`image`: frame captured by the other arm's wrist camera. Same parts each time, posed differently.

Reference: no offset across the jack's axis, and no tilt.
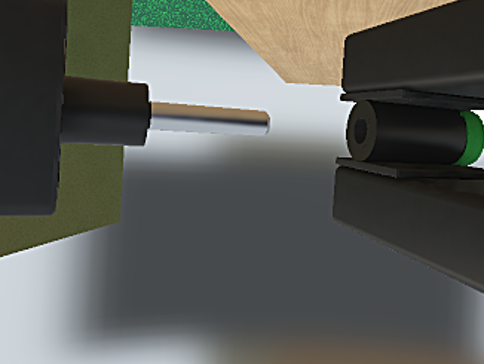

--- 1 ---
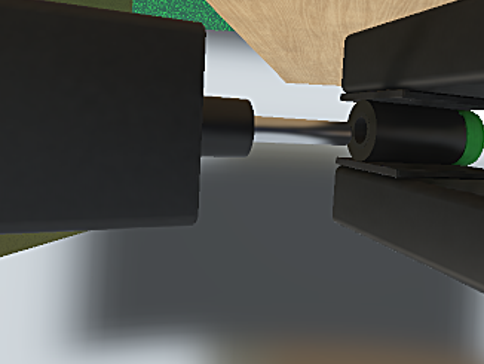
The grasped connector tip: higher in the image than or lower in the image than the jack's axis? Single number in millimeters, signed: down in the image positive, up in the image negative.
0.7
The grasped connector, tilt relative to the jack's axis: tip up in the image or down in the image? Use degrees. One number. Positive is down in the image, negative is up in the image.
-1
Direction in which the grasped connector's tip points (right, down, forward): [0.86, 0.03, 0.51]

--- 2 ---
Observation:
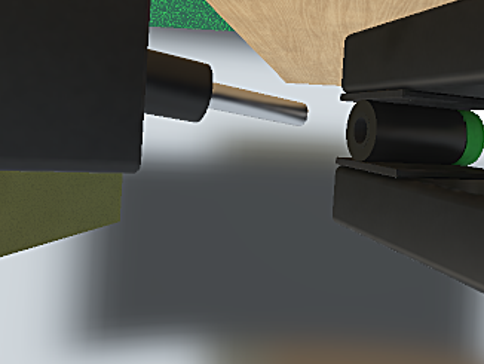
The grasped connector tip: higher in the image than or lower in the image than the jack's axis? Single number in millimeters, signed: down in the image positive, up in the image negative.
-1.8
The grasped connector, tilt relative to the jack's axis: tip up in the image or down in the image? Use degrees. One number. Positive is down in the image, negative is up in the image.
6
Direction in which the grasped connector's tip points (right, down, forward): [0.78, 0.15, 0.60]
